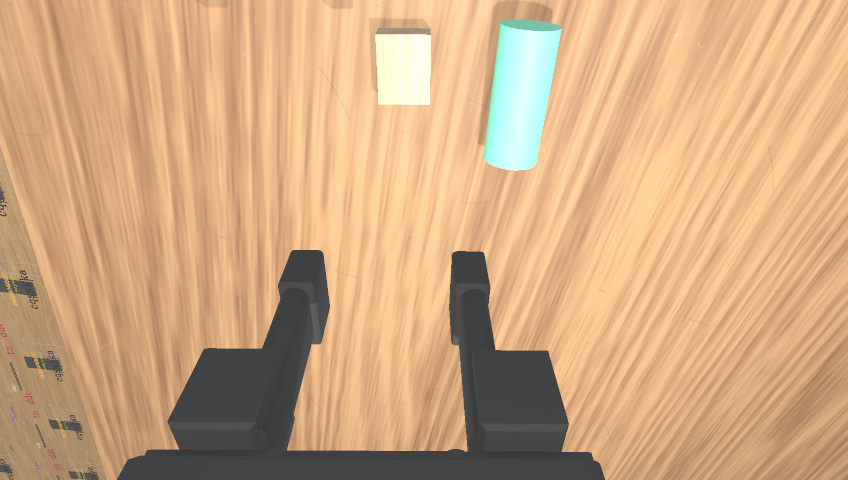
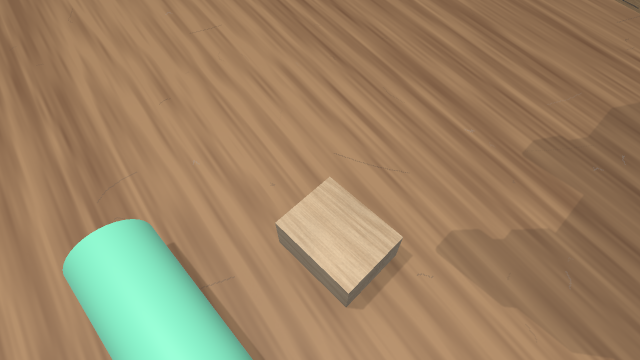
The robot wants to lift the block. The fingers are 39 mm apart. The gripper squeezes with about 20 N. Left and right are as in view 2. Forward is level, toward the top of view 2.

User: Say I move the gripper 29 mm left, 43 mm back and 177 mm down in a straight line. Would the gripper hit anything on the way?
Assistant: Yes.
